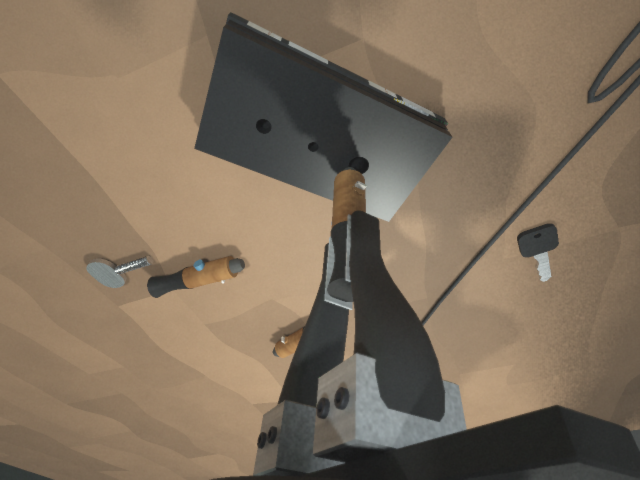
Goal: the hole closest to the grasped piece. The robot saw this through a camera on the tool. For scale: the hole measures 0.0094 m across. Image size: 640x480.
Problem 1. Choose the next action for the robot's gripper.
Tilt the grasped piece's tail end 5 degrees to the right and 5 degrees nearer to the camera, pivoting on its tip. Shift the grasped piece 4.5 mm to the right and 2.3 mm nearer to the camera. Then guide it straight in.
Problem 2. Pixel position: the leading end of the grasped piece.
(349, 172)
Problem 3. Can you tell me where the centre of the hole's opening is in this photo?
(358, 165)
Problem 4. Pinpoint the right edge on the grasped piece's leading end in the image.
(356, 171)
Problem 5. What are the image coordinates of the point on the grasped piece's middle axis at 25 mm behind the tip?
(349, 209)
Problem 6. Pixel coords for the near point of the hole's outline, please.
(357, 156)
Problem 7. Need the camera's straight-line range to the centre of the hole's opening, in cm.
16.7 cm
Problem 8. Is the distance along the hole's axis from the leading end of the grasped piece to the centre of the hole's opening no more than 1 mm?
Yes
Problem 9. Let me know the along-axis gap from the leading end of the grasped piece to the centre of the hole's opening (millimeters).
0.5
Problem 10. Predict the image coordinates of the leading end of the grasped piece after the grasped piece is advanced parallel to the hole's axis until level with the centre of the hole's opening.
(349, 171)
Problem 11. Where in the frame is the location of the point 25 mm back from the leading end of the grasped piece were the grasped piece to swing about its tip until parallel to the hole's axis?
(353, 204)
